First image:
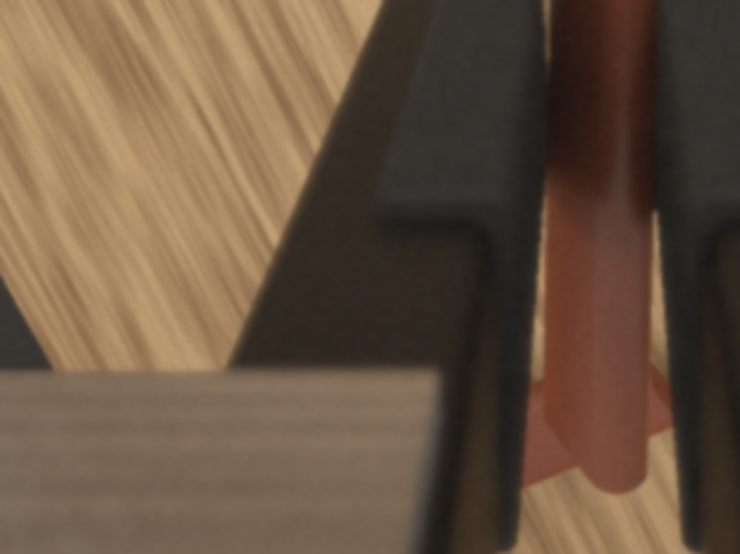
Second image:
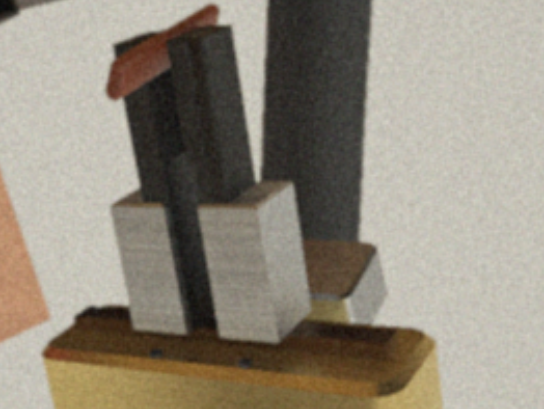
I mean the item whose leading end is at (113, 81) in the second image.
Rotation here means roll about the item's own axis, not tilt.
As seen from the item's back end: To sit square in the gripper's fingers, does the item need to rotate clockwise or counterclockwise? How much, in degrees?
29° clockwise
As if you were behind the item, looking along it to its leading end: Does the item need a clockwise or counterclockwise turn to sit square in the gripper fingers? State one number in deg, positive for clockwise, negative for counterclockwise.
29
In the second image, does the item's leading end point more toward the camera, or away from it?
toward
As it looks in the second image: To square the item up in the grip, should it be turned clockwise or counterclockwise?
counterclockwise
